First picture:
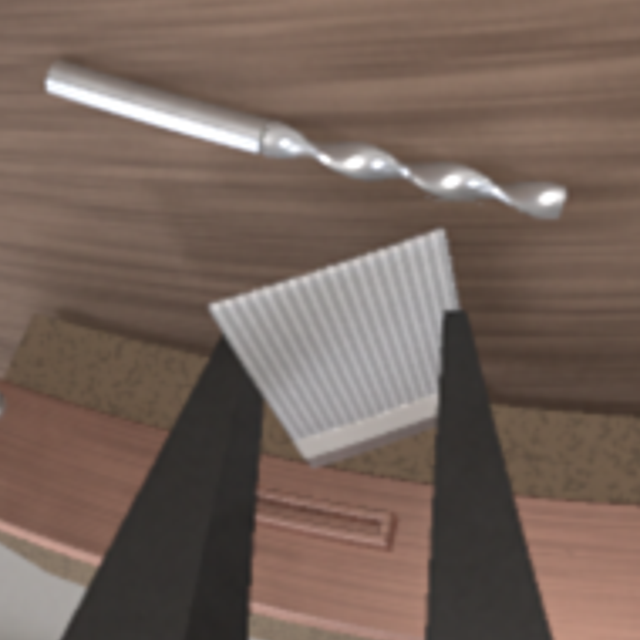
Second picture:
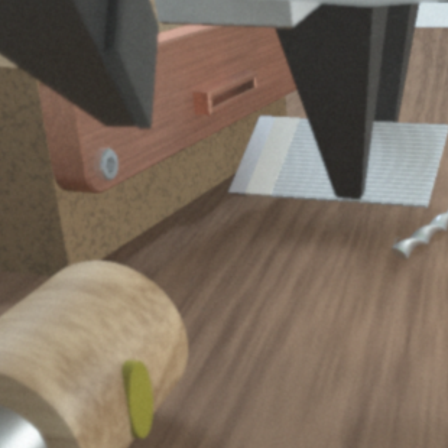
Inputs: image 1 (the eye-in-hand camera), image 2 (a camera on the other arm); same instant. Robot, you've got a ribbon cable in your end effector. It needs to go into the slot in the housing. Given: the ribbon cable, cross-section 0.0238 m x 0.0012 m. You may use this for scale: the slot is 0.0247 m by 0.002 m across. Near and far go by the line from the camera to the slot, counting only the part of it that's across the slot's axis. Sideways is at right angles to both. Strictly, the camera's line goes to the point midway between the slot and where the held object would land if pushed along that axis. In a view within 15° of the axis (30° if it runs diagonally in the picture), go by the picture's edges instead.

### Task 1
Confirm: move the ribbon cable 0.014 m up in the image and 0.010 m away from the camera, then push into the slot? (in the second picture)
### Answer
No. Turn the ribbon cable 31 deg clockwise, as seen from its tail end. Then make that move, and slide it straight in.
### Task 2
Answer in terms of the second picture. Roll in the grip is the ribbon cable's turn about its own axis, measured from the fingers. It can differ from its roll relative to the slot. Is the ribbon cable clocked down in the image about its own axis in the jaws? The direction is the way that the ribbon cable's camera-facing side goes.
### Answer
yes
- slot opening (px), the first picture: (292, 509)
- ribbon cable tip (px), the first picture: (395, 437)
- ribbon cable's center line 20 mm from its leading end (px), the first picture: (370, 378)
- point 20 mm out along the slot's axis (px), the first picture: (253, 461)
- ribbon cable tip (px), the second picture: (245, 154)
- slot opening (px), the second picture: (235, 92)
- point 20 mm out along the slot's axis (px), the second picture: (314, 95)
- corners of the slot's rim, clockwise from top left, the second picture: (212, 98), (255, 78), (255, 87), (213, 107)
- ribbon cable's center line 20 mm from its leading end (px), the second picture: (327, 159)
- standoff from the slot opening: 0.008 m
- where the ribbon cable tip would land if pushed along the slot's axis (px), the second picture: (215, 152)
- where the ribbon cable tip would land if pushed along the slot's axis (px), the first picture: (403, 455)
